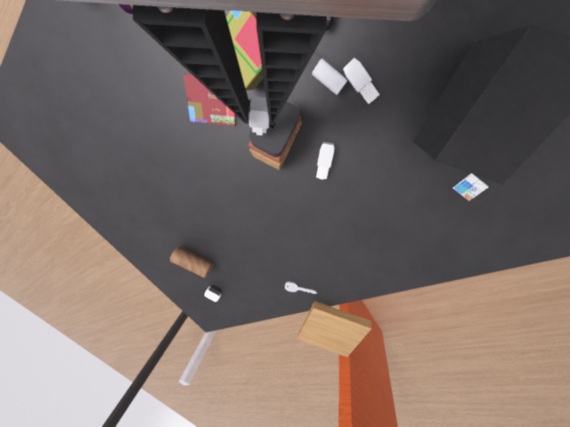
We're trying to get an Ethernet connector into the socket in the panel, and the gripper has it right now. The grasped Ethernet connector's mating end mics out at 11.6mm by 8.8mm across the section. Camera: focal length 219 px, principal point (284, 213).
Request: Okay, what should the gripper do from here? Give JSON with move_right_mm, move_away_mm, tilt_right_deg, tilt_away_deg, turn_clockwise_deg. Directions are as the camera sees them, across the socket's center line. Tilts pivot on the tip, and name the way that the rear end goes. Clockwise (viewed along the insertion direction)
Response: {"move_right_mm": 9.3, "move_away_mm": 6.9, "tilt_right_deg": -6, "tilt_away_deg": -4, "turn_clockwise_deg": 25}

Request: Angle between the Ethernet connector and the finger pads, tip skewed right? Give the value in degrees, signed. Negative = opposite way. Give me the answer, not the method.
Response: -4.8

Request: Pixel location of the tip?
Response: (259, 128)

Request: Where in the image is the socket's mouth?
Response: (269, 122)

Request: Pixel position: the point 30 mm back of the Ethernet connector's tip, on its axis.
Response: (259, 111)

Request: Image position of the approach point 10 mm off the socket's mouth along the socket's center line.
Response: (268, 118)

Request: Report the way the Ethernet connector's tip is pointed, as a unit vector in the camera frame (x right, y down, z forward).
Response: [-0.11, 0.04, 0.99]

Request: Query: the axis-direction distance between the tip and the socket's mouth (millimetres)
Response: 9 mm

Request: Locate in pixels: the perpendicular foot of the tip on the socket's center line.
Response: (268, 118)

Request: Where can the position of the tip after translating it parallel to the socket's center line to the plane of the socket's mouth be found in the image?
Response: (260, 132)

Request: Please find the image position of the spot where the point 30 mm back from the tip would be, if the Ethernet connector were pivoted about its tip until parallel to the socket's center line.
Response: (255, 114)
